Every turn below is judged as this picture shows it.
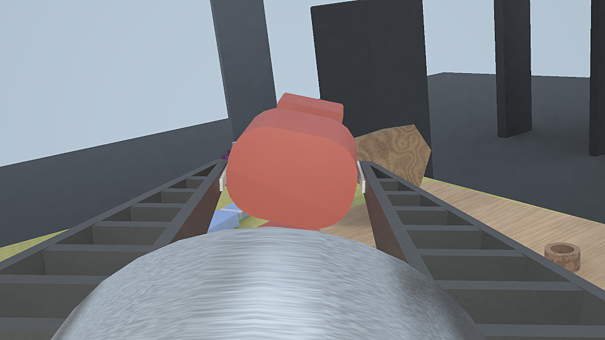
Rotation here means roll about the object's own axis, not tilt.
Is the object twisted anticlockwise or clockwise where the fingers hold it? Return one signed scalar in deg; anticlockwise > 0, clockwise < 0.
-10.3
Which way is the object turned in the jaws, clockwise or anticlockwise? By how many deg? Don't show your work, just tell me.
10.3° clockwise
